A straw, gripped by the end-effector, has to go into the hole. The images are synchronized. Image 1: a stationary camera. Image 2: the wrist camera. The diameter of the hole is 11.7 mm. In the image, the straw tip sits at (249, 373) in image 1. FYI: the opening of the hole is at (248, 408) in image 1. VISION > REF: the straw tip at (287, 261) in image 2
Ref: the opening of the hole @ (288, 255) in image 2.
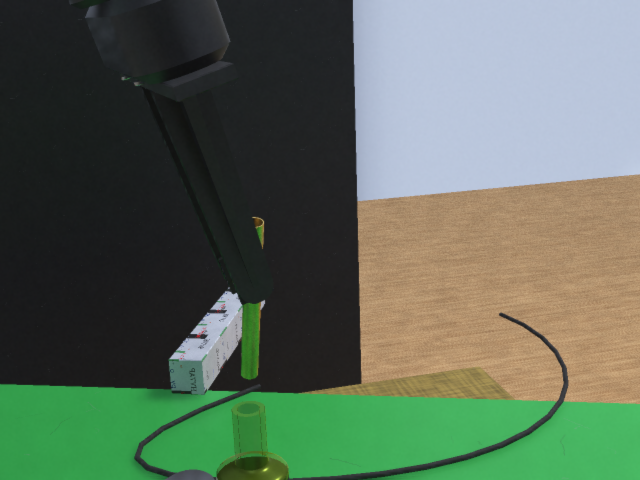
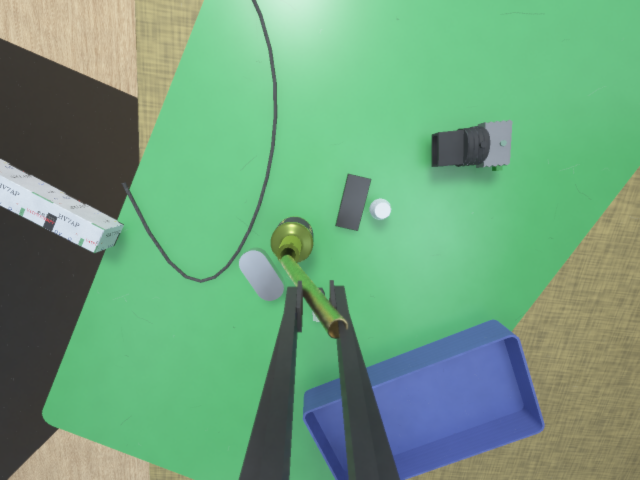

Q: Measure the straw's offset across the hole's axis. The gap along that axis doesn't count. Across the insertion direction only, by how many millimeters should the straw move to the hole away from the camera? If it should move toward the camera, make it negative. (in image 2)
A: +2 mm
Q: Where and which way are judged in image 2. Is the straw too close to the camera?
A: Yes.
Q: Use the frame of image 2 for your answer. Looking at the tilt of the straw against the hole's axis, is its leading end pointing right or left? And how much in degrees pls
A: Left, 17.2°
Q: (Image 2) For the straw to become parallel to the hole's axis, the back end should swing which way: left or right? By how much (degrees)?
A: Left, 17.2°
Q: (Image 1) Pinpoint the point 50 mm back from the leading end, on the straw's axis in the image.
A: (251, 295)
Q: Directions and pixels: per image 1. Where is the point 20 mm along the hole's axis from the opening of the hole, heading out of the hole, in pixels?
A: (246, 373)
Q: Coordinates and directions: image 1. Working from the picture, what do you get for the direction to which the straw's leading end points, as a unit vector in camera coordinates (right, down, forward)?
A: [-0.07, 0.84, 0.55]
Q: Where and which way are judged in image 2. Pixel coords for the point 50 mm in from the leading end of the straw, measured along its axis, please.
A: (307, 288)
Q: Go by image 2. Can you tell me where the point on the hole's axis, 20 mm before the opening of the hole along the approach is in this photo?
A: (285, 263)
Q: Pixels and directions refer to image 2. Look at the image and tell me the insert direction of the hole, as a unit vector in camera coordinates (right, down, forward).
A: [-0.02, -0.23, 0.97]
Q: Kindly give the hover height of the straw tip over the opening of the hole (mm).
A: 20 mm
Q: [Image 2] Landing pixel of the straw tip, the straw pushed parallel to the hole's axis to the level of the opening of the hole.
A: (289, 253)
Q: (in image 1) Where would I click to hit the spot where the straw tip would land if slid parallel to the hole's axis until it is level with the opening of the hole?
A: (251, 408)
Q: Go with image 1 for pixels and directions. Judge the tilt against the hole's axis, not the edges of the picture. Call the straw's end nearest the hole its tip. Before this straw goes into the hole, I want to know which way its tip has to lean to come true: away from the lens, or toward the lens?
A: Toward the lens
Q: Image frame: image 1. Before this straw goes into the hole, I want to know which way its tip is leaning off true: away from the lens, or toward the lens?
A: Away from the lens
